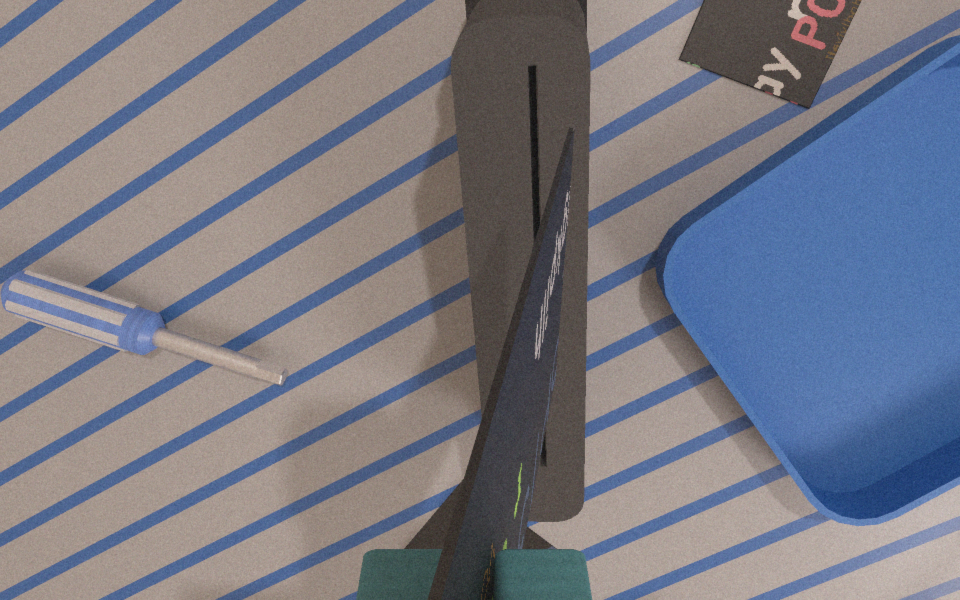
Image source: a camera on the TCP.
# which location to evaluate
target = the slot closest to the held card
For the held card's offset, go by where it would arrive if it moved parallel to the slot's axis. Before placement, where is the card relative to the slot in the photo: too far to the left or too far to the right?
It's too far to the right.
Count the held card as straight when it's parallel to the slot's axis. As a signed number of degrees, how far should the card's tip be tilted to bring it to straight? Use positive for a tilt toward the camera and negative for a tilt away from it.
-2°
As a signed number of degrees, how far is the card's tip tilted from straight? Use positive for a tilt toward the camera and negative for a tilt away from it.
+2°
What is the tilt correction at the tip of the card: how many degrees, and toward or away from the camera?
2° away from the camera
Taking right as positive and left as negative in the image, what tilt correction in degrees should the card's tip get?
-7°
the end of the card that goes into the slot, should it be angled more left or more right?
left
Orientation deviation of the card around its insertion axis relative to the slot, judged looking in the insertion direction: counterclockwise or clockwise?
clockwise
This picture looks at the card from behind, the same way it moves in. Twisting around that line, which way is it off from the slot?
Clockwise.
